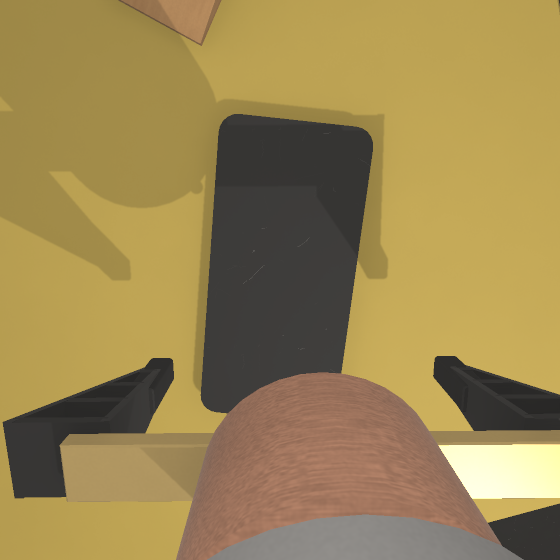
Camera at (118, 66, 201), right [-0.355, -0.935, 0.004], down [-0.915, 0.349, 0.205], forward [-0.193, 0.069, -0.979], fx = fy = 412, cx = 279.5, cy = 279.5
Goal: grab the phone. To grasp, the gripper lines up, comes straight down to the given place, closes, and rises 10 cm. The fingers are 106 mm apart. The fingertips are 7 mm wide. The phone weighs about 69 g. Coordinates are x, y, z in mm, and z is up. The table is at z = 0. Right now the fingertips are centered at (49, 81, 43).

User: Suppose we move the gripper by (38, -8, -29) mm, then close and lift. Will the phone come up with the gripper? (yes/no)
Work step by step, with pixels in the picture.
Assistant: Open fingertips: (171, 265) and (403, 263)
Their height above the table: 15 mm
Way in: clear.
Between the pads: nothing. They close 6 mm short of it.
Answer: no

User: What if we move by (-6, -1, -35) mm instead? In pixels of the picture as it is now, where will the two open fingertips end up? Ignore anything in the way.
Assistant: (198, 349) and (413, 347)

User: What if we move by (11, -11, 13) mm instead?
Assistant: (180, 349) and (466, 347)
